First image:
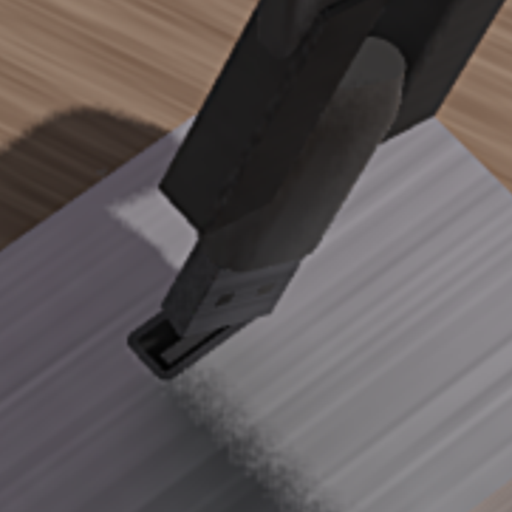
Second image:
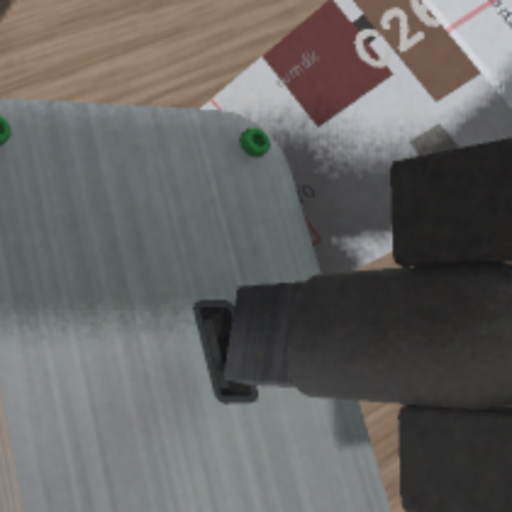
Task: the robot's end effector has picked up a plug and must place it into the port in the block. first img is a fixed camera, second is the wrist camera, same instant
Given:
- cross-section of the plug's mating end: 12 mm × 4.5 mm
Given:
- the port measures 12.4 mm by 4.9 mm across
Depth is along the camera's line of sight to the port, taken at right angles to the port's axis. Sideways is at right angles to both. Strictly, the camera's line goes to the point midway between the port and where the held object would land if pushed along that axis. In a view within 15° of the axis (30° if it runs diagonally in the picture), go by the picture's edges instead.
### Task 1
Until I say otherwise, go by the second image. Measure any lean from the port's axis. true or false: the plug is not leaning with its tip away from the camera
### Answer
false
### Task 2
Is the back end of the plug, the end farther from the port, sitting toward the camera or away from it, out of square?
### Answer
Toward the camera
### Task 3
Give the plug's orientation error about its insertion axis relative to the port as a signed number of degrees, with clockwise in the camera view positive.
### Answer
12°
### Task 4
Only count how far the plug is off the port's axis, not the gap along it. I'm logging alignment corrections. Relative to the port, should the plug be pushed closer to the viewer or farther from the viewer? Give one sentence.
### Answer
It should be pushed farther from the viewer.
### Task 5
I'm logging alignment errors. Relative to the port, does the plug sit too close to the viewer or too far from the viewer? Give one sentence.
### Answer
It sits too close to the viewer.
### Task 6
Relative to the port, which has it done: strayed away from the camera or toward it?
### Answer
toward
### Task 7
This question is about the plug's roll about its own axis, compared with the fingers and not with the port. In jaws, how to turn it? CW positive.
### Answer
-12°
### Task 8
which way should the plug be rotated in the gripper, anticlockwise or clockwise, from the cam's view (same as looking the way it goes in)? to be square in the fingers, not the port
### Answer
anticlockwise
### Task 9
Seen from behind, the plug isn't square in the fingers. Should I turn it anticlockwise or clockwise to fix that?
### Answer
anticlockwise
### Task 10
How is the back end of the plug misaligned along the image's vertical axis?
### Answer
Tilted down
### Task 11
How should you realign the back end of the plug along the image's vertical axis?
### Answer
Tilt it up
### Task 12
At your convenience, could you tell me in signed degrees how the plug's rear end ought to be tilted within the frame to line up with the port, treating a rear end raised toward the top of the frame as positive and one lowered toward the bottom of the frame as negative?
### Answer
+17°
